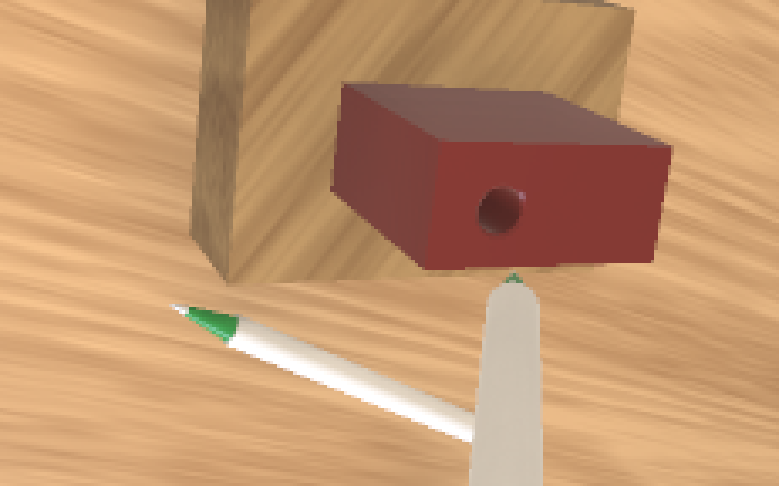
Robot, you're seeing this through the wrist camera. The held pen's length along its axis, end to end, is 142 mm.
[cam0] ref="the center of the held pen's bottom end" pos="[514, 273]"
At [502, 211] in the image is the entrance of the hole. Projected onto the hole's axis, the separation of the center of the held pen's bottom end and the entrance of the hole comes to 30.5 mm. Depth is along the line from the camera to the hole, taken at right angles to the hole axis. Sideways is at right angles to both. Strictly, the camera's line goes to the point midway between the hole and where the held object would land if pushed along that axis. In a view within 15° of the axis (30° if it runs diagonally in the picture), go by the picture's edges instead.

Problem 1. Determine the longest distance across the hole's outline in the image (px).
49 px
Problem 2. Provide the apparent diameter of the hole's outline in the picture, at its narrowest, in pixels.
41 px
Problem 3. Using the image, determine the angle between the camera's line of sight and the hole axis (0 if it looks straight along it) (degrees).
33°
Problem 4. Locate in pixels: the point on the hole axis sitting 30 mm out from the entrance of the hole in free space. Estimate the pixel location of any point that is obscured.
[566, 253]
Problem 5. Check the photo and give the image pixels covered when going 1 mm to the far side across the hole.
3.5
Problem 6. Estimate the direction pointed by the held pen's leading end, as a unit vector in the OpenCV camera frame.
[0.01, -0.25, 0.97]
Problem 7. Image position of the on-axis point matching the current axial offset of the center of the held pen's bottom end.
[567, 254]
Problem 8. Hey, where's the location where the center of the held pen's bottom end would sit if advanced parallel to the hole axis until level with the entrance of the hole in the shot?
[452, 227]
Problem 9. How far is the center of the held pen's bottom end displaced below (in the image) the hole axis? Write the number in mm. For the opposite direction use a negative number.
10
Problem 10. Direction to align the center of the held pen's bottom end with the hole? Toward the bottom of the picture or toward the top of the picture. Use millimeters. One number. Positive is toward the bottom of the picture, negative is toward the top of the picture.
-10
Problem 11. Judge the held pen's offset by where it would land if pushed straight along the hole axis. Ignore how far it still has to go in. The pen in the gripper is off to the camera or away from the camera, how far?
To the camera, 9 mm.
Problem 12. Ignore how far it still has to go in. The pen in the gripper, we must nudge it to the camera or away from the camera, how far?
Away from the camera, 9 mm.
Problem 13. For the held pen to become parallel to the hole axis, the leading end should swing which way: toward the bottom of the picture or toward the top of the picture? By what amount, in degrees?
down, 14°
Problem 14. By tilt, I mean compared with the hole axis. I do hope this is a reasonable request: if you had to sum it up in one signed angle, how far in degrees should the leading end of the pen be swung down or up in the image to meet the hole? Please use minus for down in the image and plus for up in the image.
-14°
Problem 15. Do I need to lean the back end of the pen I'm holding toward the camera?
No.
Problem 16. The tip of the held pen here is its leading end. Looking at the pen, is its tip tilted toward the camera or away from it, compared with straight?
away
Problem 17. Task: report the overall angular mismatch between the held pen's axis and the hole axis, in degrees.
29°
